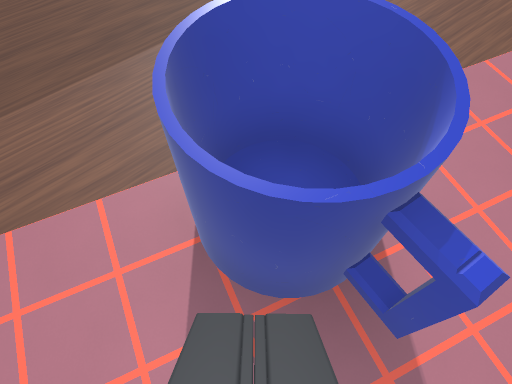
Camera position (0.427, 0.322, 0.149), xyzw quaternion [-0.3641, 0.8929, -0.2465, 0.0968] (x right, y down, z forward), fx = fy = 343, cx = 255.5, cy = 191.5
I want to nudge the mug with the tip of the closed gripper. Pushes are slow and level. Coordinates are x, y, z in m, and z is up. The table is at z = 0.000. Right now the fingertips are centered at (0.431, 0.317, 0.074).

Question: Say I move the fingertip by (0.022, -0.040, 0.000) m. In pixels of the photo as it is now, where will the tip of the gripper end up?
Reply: (301, 175)

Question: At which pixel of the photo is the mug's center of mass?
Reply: (300, 177)

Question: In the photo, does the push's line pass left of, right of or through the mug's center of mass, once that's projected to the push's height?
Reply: Through it

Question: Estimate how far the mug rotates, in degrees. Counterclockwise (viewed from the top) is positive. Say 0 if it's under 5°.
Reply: 0

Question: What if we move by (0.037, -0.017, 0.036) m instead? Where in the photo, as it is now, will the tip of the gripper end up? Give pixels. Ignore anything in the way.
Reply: (162, 81)

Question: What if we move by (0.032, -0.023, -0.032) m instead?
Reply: (233, 240)

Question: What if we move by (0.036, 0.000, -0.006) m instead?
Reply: (150, 250)

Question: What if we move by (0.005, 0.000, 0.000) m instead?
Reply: (236, 341)
